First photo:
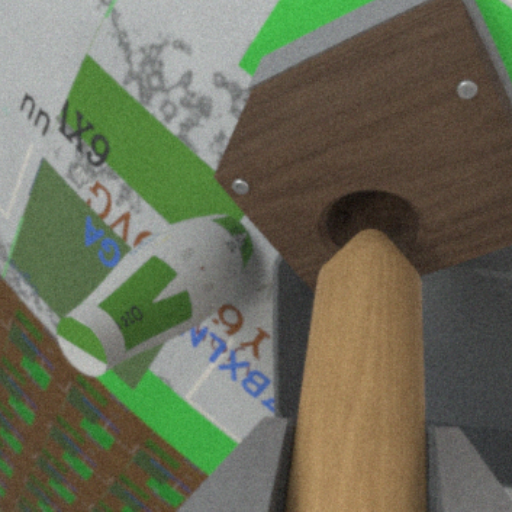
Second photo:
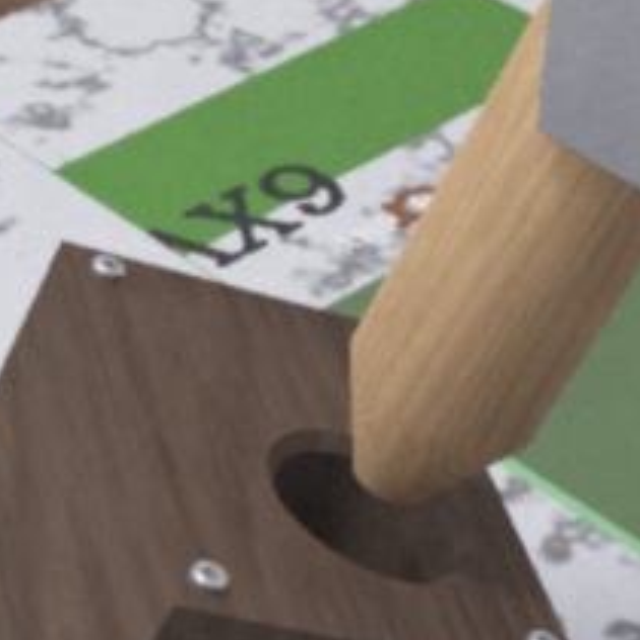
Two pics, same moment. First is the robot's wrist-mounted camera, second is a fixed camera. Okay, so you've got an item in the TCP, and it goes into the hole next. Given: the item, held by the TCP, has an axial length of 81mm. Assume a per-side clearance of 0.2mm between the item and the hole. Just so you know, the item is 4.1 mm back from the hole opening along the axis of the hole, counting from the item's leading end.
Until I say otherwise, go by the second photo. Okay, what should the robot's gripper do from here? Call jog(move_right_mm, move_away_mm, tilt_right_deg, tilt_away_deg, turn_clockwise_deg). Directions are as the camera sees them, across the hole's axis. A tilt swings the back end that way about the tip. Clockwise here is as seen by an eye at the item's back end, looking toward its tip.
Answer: jog(0.0, 0.0, 0, 0, 0)
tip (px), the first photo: (371, 241)
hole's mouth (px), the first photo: (372, 231)
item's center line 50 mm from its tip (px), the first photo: (362, 410)
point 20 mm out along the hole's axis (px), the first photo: (368, 287)
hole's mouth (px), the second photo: (372, 505)
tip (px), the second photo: (387, 481)
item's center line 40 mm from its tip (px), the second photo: (540, 224)
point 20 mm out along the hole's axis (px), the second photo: (445, 383)
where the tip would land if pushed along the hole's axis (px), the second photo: (372, 505)
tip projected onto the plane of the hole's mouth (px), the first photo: (372, 231)

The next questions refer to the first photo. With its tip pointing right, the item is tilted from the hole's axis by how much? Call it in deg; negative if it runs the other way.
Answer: 0
